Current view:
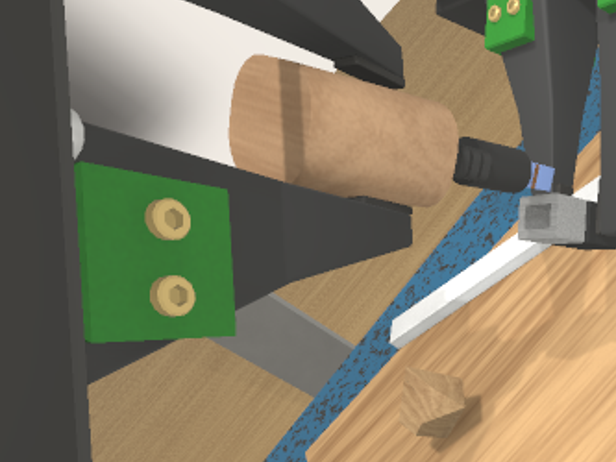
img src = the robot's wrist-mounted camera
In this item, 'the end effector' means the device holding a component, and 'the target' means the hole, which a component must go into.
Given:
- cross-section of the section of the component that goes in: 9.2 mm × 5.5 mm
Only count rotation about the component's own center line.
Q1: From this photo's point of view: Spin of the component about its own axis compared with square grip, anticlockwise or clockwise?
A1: clockwise

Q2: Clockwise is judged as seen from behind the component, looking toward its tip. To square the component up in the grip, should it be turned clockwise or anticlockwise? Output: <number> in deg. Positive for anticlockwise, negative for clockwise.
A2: 20
